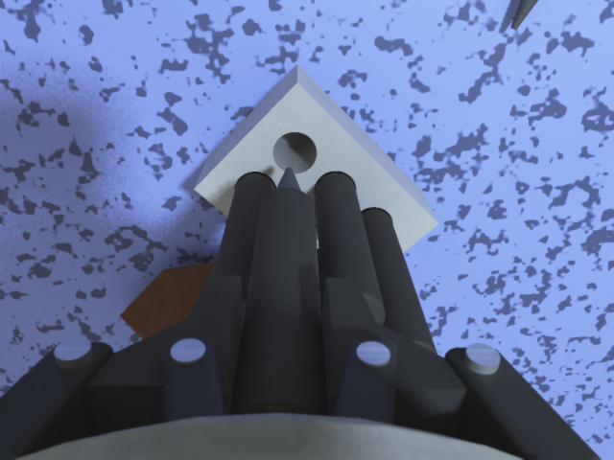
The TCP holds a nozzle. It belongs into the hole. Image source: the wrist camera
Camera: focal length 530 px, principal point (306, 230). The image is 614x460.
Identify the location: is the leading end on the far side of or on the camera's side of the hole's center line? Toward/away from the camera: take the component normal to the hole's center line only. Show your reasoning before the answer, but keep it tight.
Leading end at (289, 170), hole at (294, 153)
Gap along the axis ≈ 18.8 mm
Pushed straight in, it lands at (290, 150)
Its miss has a component of 2.4 px towards the camera
Scale that way ≈ 2.69 px/mm
Offset = 2.4 / 2.69 = 0.9 mm
Final answer: camera's side
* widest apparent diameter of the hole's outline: 44 px
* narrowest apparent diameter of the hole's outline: 41 px
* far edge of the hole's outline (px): (294, 173)
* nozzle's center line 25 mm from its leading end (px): (287, 203)
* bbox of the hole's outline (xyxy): [273, 132, 316, 173]
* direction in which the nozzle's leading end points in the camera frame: [-0.01, -0.47, 0.88]
